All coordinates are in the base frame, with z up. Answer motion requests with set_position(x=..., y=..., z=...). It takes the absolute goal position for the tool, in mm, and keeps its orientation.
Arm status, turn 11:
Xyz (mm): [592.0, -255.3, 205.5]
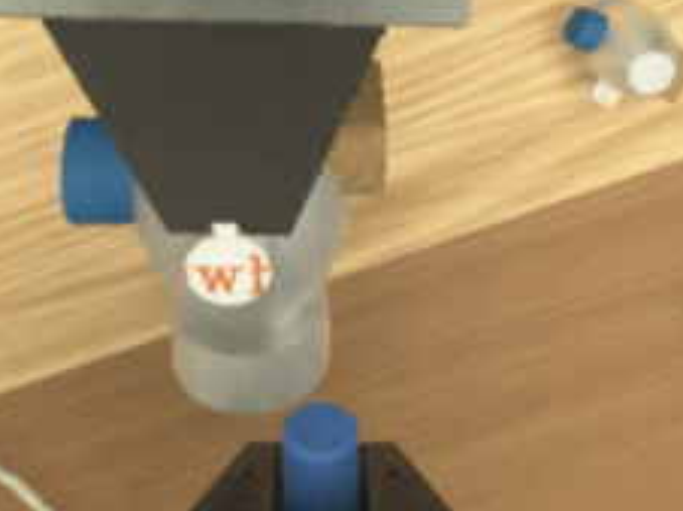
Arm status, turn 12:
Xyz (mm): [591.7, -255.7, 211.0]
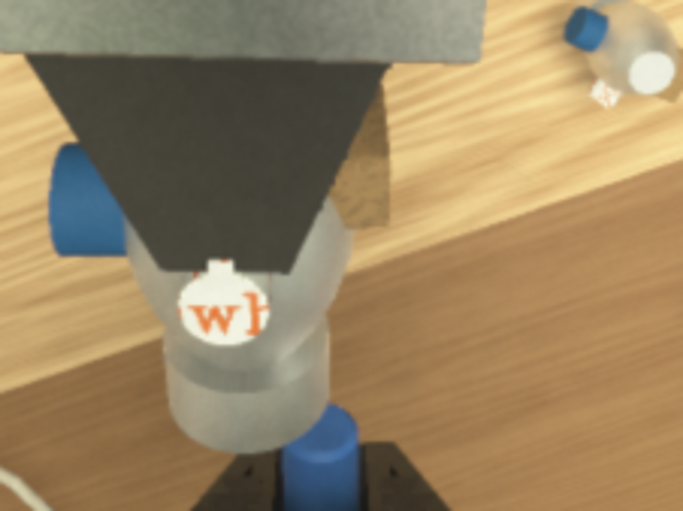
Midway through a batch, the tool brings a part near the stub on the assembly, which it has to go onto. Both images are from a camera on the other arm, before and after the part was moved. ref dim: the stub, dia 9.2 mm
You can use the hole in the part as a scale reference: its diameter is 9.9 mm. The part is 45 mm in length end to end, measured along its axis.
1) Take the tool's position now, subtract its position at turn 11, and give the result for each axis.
[-0.3, -0.4, 5.5]
